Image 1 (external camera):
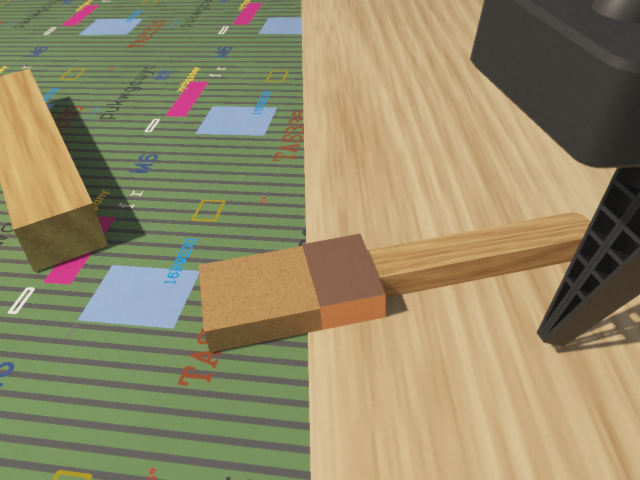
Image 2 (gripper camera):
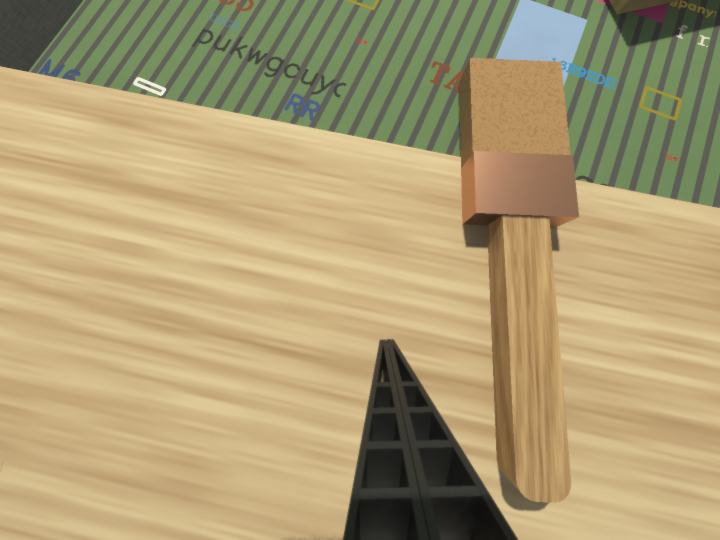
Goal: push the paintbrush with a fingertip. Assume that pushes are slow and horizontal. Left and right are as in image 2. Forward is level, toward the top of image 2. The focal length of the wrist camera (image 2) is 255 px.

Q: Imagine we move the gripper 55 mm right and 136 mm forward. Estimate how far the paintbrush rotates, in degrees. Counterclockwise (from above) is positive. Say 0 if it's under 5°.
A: -10

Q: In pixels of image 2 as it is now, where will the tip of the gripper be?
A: (499, 46)

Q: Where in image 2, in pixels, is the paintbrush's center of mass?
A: (516, 219)

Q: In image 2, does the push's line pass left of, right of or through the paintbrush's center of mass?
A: Left of it

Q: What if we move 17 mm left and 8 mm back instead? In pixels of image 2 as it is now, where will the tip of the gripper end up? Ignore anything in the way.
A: (340, 372)
